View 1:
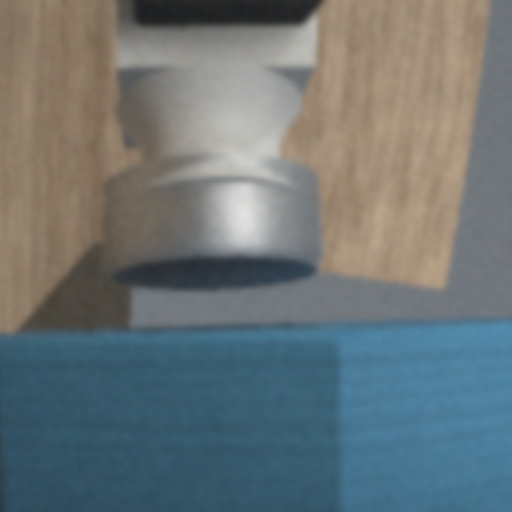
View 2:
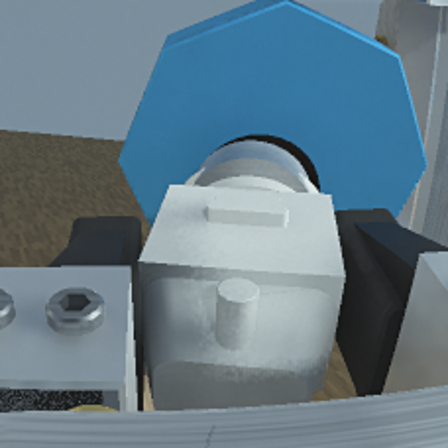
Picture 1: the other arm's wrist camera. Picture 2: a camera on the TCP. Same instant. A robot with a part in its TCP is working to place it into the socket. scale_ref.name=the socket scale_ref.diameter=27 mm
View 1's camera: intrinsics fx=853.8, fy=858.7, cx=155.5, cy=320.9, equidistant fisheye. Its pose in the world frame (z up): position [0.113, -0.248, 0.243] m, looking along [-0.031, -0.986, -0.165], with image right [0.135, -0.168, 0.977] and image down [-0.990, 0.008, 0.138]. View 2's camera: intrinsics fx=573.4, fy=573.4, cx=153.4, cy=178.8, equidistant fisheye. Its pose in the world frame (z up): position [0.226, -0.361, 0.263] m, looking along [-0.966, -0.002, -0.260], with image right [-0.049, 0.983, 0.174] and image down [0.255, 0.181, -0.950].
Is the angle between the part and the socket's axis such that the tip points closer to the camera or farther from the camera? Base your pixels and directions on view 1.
Closer

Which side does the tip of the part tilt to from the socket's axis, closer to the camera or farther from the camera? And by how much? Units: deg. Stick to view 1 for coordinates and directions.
7° closer

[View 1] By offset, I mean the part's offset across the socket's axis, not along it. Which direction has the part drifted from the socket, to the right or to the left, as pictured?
It has drifted to the right.

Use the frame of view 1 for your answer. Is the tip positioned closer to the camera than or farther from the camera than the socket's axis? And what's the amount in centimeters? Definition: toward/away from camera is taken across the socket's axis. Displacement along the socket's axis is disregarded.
0.2 cm farther
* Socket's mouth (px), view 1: [194, 327]
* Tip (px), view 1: [214, 275]
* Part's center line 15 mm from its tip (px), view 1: [209, 144]
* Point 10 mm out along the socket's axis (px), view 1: [191, 234]
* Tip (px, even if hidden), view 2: [251, 195]
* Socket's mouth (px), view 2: [257, 194]
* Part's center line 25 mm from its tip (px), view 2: [245, 261]
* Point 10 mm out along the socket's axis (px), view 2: [261, 216]
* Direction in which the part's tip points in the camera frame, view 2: [0.19, -0.40, 0.90]
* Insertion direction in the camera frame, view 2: [0.08, -0.41, 0.91]
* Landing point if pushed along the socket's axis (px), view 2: [249, 183]
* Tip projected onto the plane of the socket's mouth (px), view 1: [216, 326]

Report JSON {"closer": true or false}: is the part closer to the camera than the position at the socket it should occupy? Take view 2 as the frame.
{"closer": true}

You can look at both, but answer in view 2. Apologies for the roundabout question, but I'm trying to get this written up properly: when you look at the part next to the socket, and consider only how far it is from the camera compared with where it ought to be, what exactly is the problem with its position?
It's too close to the camera
